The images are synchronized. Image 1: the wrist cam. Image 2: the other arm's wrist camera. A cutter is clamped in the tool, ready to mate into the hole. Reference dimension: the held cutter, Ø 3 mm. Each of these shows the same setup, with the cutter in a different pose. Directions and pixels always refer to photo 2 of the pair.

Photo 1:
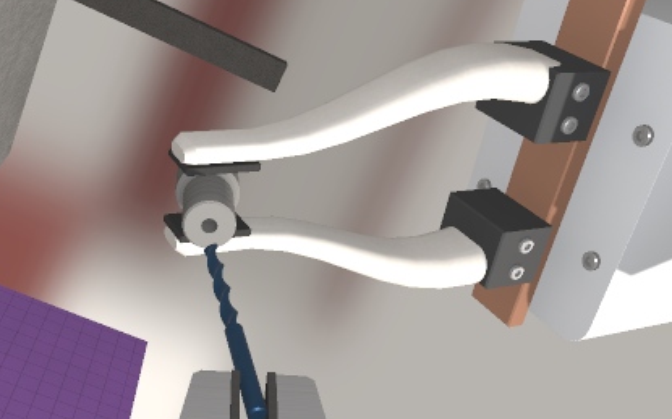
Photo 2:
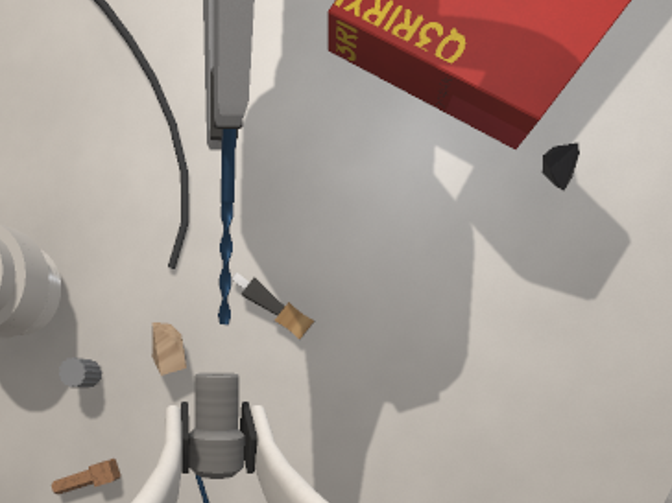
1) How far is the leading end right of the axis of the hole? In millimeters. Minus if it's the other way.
1.5

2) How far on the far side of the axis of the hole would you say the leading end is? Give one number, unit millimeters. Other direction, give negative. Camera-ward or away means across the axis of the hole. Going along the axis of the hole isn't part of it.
0.3
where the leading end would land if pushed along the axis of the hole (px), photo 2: [223, 374]

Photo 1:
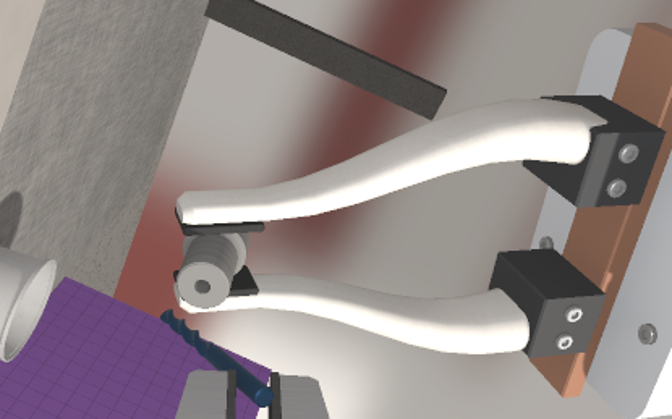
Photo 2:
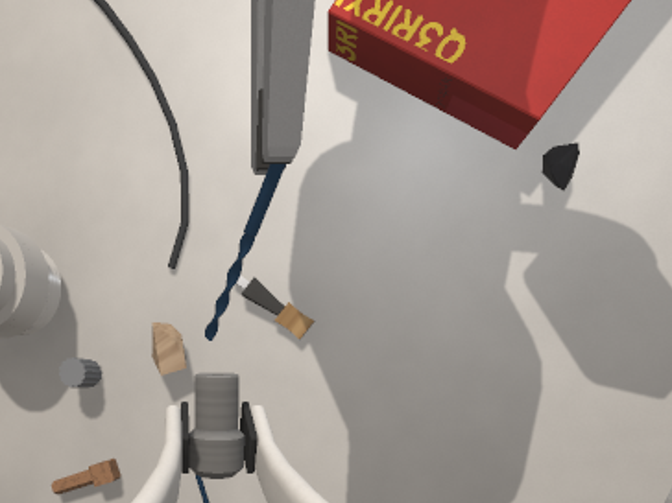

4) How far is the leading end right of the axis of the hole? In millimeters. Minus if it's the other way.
-2.3

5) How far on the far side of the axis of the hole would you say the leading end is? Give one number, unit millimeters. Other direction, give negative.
5.3
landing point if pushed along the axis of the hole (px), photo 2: [207, 372]

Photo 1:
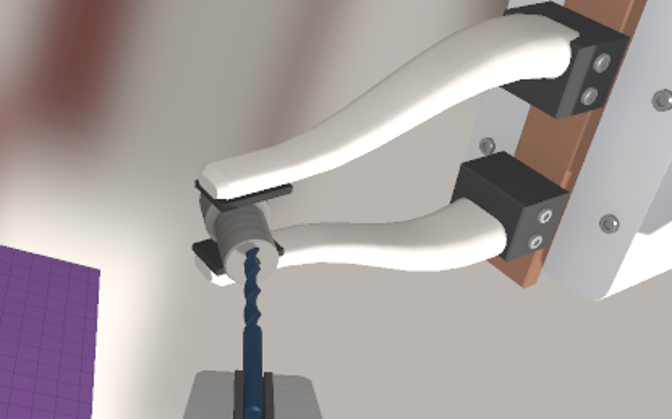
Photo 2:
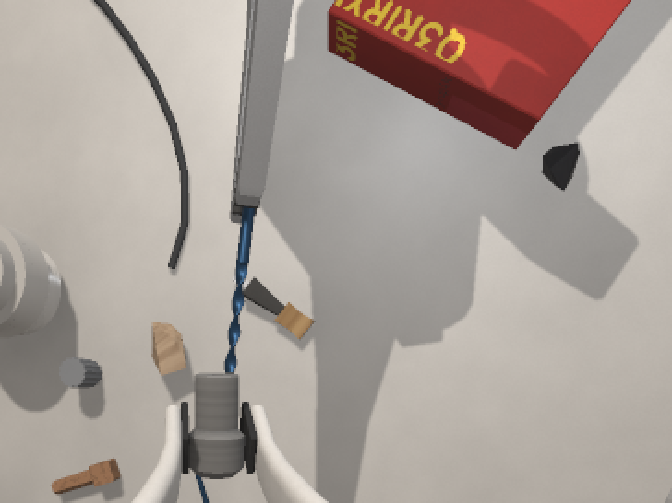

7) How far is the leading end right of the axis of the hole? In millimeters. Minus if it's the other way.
3.0

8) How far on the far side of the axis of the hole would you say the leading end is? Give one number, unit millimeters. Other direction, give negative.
0.5
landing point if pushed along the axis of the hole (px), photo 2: [229, 374]

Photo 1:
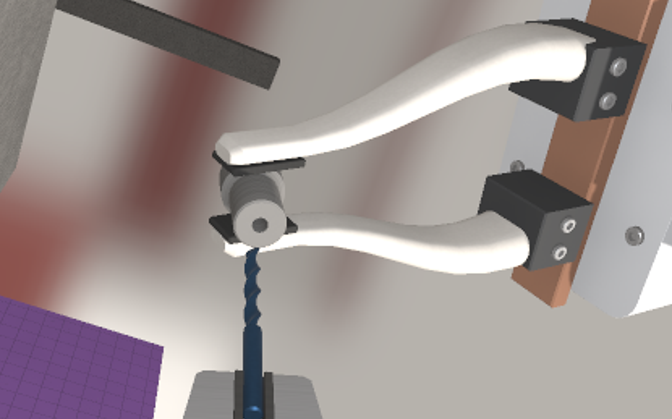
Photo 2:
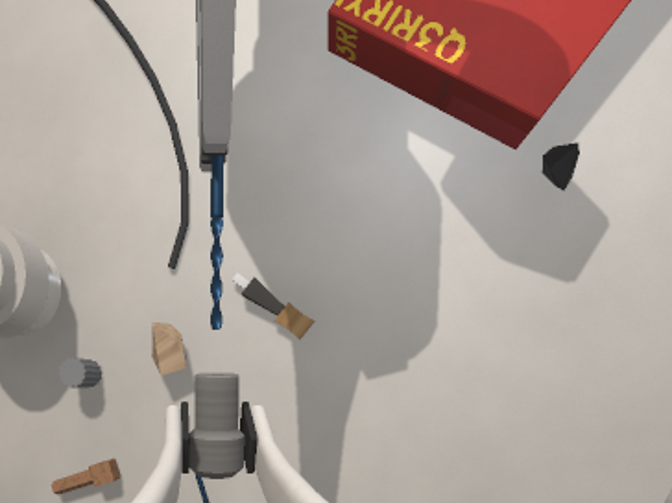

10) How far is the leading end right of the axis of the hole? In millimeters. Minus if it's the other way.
-0.3

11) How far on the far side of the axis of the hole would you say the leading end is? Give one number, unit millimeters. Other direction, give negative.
2.5
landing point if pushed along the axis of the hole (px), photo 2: [215, 373]
